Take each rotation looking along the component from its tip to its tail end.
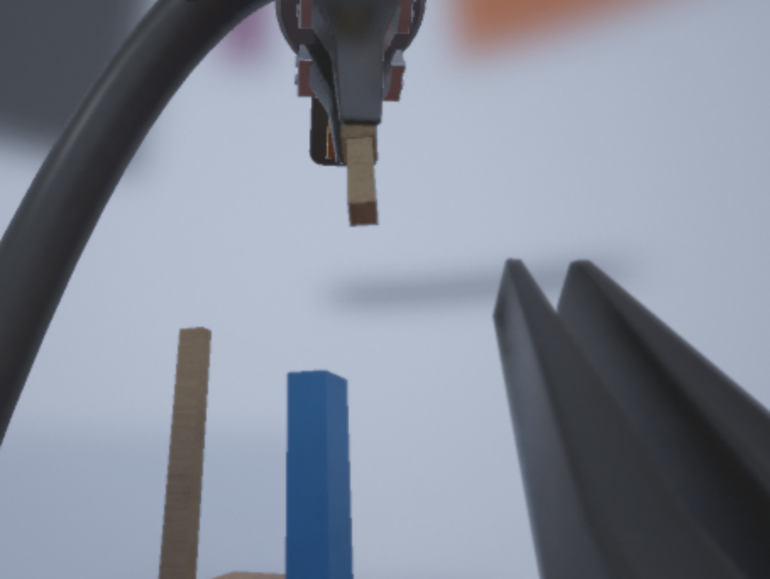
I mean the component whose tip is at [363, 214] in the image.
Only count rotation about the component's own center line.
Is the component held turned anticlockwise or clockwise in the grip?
anticlockwise
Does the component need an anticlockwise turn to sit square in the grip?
no
